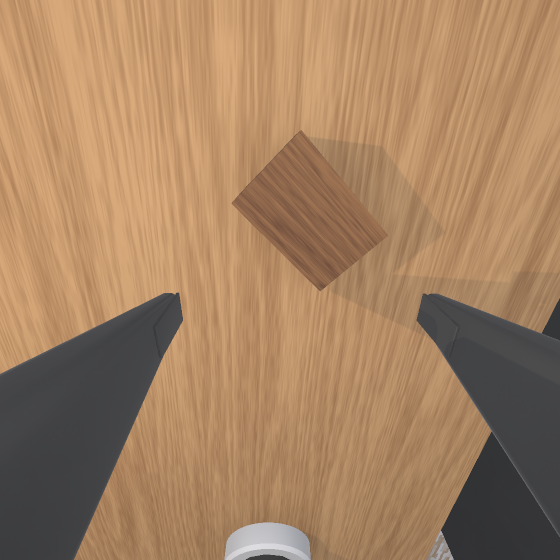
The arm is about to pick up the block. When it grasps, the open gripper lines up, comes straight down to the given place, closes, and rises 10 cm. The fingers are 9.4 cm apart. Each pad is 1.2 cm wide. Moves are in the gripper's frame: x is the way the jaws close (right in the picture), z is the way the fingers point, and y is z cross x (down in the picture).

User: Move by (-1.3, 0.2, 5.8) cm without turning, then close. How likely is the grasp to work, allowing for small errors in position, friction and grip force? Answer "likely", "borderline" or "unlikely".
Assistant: unlikely

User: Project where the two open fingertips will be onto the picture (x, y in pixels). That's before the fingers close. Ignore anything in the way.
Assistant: (189, 259) and (351, 260)

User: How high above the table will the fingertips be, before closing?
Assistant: 0.9 cm

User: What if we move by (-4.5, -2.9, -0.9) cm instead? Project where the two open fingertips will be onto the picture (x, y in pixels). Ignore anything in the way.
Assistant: (21, 241) and (313, 243)
